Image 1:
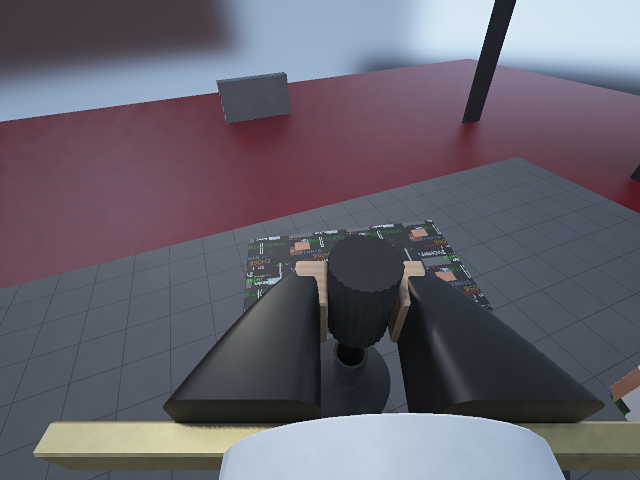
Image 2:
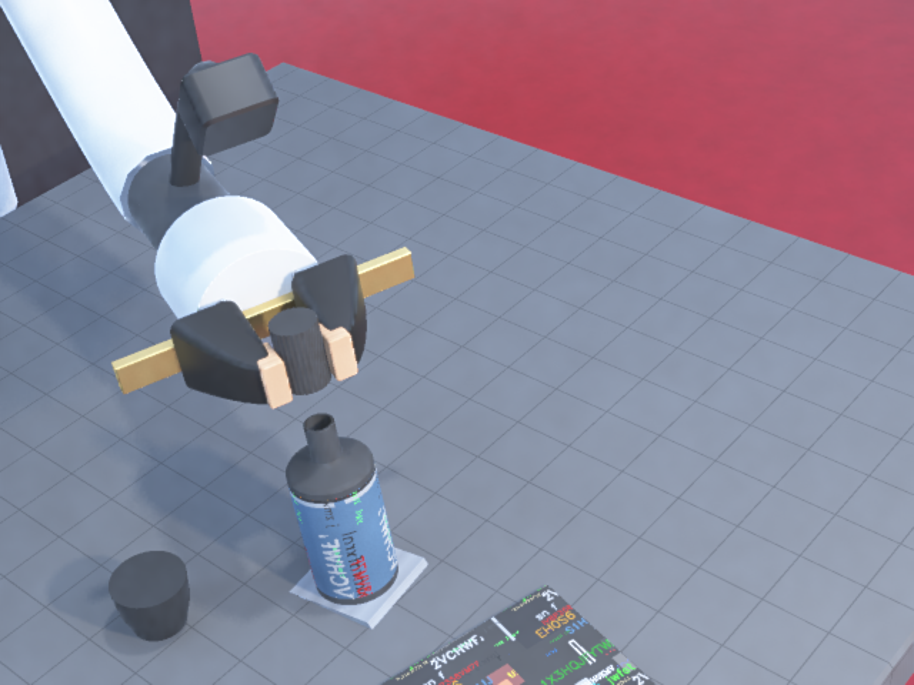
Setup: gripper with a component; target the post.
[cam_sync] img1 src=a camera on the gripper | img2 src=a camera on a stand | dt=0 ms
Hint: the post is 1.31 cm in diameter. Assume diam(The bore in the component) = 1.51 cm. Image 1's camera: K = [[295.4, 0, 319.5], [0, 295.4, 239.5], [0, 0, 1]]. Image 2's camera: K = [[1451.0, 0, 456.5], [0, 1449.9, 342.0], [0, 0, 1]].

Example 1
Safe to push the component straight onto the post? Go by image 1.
Yes. It's lined up and straight, so slide it straight on.
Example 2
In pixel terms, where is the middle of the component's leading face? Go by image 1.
(356, 319)
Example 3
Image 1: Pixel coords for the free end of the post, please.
(350, 351)
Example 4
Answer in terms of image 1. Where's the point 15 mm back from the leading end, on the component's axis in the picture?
(360, 292)
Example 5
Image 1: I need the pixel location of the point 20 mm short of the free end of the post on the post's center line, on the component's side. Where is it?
(355, 324)
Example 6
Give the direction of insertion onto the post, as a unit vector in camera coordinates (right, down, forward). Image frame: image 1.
[0.00, 0.71, 0.70]
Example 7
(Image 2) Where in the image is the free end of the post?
(318, 422)
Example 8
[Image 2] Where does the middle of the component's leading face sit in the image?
(307, 380)
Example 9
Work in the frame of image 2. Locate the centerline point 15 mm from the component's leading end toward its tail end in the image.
(299, 350)
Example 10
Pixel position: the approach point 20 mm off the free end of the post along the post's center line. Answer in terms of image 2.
(308, 383)
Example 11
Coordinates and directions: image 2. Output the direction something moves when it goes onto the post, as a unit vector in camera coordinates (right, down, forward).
[0.14, 0.81, 0.57]
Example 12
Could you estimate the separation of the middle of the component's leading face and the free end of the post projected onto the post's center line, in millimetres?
22 mm
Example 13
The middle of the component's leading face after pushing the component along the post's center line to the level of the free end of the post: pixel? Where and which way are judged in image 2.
(318, 423)
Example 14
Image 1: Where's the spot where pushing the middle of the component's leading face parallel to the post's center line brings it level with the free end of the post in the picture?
(351, 350)
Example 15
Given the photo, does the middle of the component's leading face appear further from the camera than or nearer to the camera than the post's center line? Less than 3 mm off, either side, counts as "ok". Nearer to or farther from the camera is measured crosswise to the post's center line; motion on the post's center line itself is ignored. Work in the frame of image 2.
ok
